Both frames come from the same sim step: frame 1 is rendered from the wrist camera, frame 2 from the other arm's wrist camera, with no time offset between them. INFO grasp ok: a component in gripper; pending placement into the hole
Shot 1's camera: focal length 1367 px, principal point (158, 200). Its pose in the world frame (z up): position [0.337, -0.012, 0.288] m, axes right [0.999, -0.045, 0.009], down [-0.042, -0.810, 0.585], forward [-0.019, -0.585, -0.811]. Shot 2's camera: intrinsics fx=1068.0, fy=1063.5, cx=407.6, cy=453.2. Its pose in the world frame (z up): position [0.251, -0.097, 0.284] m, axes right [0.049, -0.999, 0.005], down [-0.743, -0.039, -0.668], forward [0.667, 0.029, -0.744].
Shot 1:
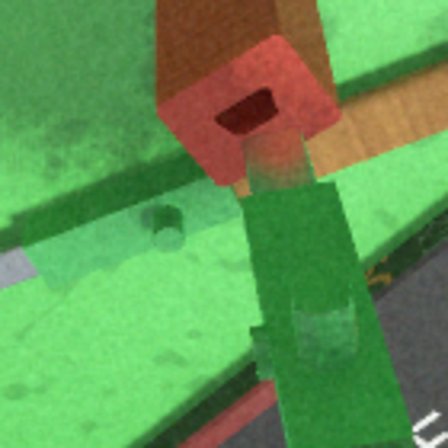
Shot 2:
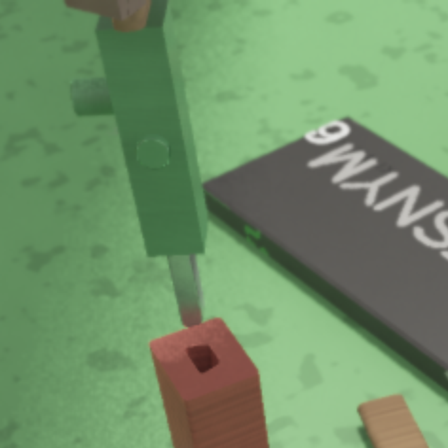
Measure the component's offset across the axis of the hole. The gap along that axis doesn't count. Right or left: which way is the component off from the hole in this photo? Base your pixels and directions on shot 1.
It's off to the right.
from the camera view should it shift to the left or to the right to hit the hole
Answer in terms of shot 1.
to the left
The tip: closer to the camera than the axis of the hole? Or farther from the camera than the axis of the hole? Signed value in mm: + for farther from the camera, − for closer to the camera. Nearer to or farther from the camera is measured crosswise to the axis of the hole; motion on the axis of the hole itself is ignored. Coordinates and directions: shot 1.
0
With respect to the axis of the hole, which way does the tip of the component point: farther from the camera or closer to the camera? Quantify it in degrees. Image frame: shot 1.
1° farther
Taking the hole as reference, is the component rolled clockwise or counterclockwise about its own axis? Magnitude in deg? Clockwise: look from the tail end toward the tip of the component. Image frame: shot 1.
26° clockwise
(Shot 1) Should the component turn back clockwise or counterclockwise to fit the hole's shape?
counterclockwise
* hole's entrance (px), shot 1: (249, 114)
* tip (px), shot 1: (271, 143)
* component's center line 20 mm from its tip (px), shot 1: (314, 311)
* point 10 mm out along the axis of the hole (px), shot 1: (258, 188)
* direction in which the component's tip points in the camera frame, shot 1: [-0.06, -0.56, 0.83]
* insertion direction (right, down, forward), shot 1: [-0.01, -0.59, 0.81]
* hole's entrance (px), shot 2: (203, 357)
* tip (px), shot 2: (194, 317)
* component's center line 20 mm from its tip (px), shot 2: (162, 160)
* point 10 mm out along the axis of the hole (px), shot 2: (190, 291)
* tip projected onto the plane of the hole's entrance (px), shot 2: (200, 349)
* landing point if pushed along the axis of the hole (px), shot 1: (266, 107)
